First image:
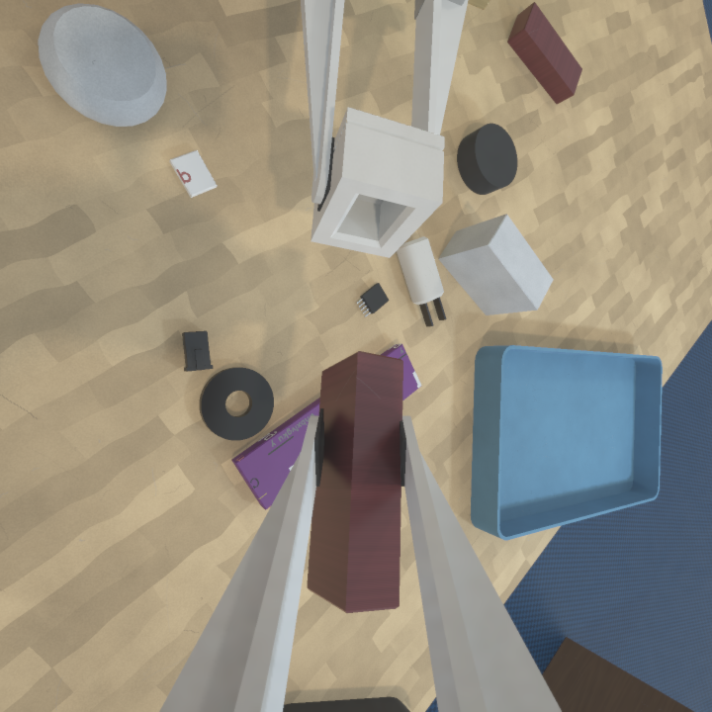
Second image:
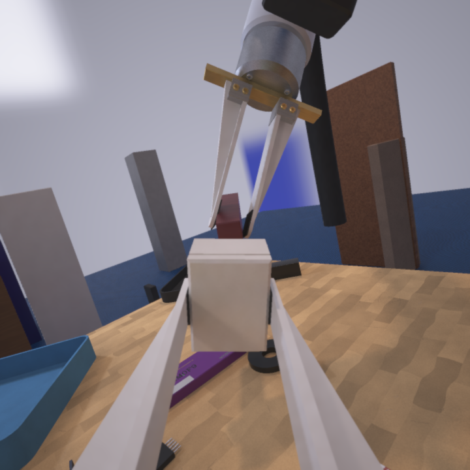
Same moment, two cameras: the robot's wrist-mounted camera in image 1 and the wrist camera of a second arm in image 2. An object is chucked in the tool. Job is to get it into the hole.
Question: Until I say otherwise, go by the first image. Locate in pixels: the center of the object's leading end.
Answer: (360, 364)

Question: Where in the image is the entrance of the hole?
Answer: (369, 224)

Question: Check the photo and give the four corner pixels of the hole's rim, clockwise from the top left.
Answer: (359, 197), (408, 209), (378, 245), (336, 236)

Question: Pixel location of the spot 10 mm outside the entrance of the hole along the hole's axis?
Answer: (368, 248)

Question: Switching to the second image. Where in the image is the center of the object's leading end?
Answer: (230, 241)

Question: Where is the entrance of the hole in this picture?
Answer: (229, 281)

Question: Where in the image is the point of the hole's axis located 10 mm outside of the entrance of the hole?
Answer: (229, 272)

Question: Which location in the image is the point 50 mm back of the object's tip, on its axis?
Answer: (231, 216)

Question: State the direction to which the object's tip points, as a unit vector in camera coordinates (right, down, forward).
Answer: [0.02, 0.41, -0.91]

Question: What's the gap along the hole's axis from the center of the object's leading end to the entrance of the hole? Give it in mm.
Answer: 54 mm

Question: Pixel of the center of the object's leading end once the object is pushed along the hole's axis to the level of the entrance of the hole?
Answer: (231, 277)

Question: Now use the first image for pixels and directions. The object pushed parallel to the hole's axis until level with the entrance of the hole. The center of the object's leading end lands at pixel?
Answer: (369, 220)

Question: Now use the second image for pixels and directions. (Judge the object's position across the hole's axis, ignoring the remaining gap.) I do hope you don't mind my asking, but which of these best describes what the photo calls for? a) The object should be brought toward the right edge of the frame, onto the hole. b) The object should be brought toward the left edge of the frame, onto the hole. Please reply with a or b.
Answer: b

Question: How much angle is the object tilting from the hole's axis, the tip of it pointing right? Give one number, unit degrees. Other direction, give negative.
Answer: 0

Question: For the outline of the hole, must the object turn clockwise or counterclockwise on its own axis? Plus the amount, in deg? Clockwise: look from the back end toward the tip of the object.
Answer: counterclockwise, 9°

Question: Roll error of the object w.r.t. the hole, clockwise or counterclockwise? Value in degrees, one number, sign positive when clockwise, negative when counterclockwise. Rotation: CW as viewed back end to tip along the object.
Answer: +9

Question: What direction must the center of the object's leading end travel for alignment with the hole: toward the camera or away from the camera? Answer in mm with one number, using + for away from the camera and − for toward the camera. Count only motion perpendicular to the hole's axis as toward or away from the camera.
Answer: +2

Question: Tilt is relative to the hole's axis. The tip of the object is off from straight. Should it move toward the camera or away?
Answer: toward

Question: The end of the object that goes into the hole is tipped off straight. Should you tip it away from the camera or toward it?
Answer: toward

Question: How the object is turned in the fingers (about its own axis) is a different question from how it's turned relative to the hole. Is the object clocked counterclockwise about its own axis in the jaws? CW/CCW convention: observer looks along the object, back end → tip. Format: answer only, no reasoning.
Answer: no
